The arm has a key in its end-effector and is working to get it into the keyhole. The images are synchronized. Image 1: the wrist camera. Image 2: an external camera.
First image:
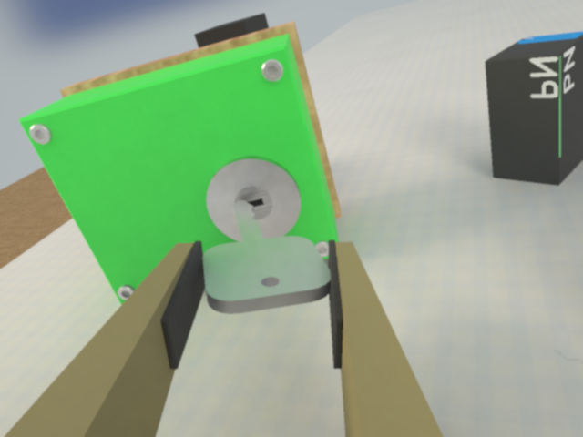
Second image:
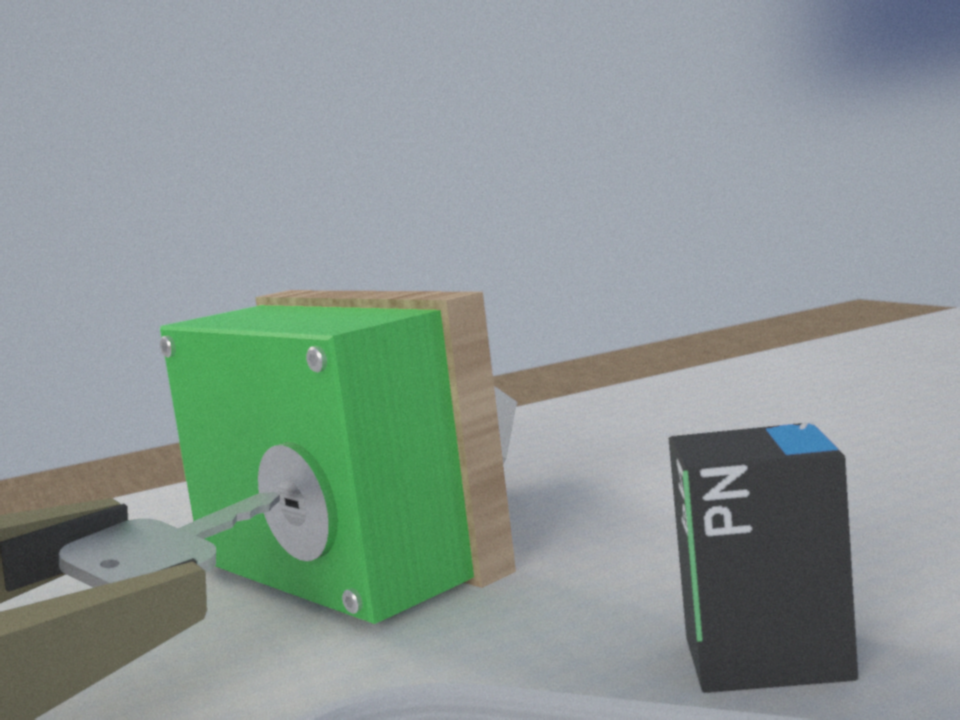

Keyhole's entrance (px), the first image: x=253, y=203
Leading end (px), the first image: x=241, y=203
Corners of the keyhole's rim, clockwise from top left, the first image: x=243, y=202, x=262, y=198, x=264, y=204, x=245, y=209
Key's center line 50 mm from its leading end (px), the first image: x=268, y=281
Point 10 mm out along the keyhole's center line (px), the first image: x=250, y=217
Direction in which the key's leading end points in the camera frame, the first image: [-0.24, -0.38, 0.90]
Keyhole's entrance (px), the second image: x=291, y=503
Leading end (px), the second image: x=277, y=496
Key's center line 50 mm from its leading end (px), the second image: x=119, y=566
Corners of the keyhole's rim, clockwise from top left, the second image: x=284, y=497, x=298, y=500, x=299, y=509, x=285, y=505
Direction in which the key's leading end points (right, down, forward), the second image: [0.53, -0.20, 0.83]
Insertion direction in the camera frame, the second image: [0.72, -0.21, 0.67]
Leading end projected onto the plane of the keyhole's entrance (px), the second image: x=283, y=494
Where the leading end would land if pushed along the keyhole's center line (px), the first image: x=242, y=200

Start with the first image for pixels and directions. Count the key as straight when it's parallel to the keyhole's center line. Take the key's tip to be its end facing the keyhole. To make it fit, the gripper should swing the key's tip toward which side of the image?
Right

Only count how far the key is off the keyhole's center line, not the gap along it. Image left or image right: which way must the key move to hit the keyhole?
Image right

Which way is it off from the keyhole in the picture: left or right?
Left

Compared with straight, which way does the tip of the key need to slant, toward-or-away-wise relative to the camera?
Toward the camera

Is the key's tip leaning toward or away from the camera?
It's leaning away from the camera.

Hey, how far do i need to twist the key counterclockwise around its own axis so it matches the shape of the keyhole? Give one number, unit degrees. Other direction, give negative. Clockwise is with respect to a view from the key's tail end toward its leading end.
13.8

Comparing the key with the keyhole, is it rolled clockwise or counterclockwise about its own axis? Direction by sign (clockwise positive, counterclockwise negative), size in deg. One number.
13.8
